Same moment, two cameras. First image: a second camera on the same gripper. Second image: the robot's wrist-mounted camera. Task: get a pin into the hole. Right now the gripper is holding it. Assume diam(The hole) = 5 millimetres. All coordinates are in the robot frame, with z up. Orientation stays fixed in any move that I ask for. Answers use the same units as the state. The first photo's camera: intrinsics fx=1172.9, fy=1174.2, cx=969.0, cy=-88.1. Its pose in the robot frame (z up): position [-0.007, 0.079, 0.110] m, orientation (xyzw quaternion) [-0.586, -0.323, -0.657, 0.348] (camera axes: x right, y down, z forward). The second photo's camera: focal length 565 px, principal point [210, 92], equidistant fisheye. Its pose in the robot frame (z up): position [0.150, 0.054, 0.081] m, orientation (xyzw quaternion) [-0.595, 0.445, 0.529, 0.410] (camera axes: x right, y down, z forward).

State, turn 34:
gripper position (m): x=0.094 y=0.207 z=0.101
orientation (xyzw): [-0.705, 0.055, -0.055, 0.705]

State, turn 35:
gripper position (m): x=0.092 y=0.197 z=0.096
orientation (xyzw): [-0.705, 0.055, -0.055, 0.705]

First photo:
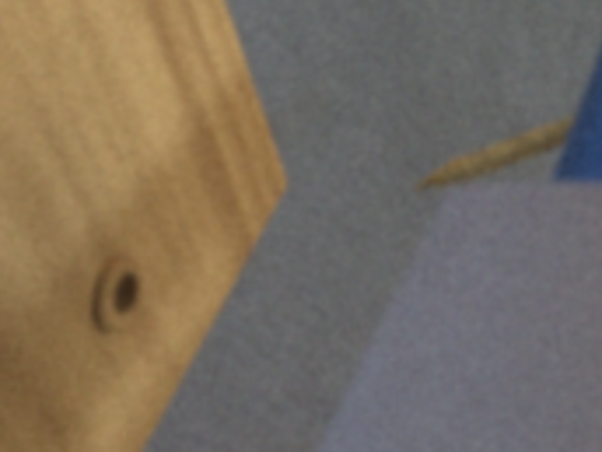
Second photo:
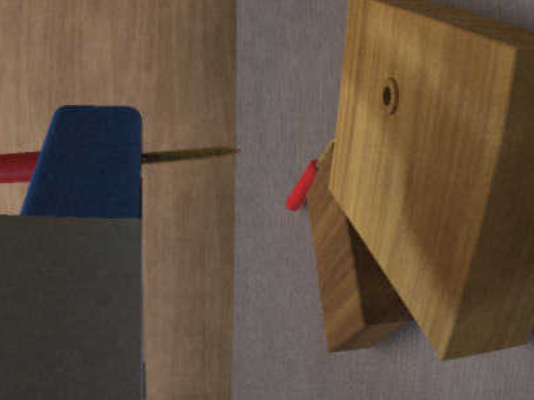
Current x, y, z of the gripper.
x=0.092 y=0.197 z=0.096

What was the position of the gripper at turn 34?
x=0.094 y=0.207 z=0.101

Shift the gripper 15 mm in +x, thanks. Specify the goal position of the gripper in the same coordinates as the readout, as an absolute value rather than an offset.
x=0.107 y=0.197 z=0.096
